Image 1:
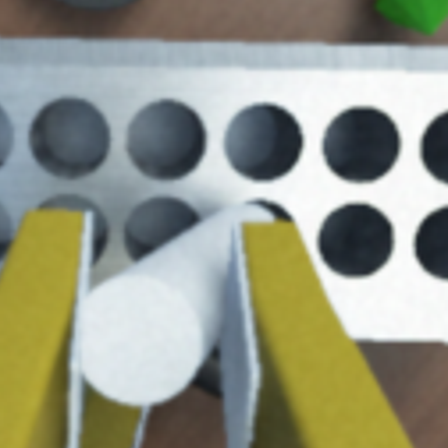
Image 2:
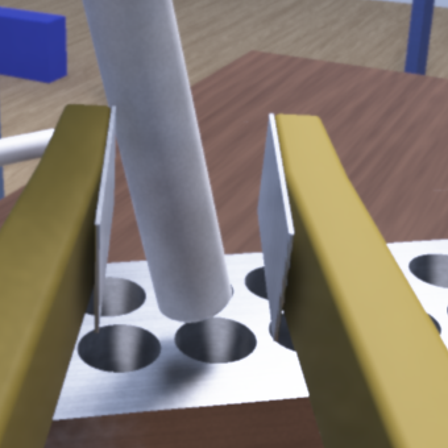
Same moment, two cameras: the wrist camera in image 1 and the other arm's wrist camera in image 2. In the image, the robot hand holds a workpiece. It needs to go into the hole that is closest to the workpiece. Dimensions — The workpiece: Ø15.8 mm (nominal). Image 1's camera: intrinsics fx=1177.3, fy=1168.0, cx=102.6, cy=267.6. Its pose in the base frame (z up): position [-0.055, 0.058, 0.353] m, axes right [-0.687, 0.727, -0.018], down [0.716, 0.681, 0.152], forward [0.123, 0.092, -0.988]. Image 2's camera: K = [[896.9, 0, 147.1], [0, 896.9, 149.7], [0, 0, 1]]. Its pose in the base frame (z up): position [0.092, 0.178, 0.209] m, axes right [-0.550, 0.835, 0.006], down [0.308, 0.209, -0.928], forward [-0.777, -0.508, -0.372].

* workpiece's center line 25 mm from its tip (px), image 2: (171, 197)
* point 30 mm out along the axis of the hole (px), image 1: (277, 258)
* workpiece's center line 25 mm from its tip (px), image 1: (227, 255)

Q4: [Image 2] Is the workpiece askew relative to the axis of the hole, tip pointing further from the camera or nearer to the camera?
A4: further

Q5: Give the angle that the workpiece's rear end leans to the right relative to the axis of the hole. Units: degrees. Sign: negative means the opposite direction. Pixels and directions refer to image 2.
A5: -12

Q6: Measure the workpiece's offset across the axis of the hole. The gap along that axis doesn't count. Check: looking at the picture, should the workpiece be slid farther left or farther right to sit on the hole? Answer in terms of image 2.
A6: Farther right
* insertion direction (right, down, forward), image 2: [-0.01, 0.93, 0.37]
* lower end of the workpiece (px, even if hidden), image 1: (243, 240)
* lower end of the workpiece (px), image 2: (195, 302)
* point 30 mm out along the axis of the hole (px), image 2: (220, 212)
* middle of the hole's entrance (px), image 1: (259, 238)
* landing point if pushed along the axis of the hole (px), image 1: (239, 235)
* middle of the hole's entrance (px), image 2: (215, 339)
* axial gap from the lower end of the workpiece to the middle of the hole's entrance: 9.2 mm
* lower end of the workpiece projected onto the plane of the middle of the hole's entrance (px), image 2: (194, 339)
